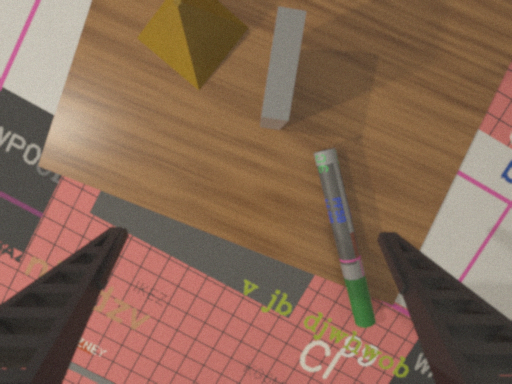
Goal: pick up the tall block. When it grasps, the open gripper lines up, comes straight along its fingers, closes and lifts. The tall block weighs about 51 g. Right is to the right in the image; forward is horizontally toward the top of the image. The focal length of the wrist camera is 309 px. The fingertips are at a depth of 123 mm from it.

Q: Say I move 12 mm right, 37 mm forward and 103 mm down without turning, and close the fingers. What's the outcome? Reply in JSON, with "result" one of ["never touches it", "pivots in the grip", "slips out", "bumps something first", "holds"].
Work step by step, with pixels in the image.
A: Open fingertips: (201, 145) and (340, 148)
Their height above the table: 17 mm
Way in: clear.
Between the pads: nothing. They close 13 mm to the side of it.
Answer: {"result": "never touches it"}
